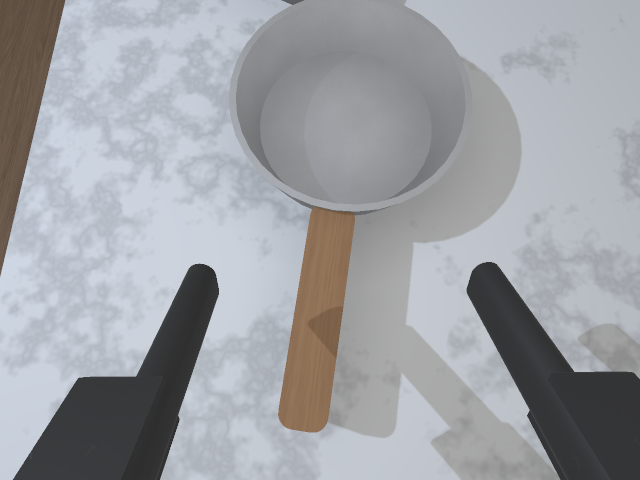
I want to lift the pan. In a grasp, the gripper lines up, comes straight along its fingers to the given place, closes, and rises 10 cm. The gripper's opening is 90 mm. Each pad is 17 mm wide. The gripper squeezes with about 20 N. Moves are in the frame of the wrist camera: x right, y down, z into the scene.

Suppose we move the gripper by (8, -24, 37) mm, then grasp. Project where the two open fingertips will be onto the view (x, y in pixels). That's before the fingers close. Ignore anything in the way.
(258, 220) and (451, 219)

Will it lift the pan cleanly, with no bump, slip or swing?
No

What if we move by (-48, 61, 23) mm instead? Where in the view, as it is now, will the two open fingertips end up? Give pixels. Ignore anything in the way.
(120, 419) and (332, 417)

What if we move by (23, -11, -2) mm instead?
(282, 251) and (535, 250)

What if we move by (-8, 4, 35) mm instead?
(223, 280) and (418, 279)

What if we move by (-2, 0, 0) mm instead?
(212, 281) and (462, 279)

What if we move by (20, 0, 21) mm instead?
(281, 275) and (495, 273)

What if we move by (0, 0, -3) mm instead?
(215, 282) and (470, 280)

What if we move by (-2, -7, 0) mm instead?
(212, 260) and (462, 259)
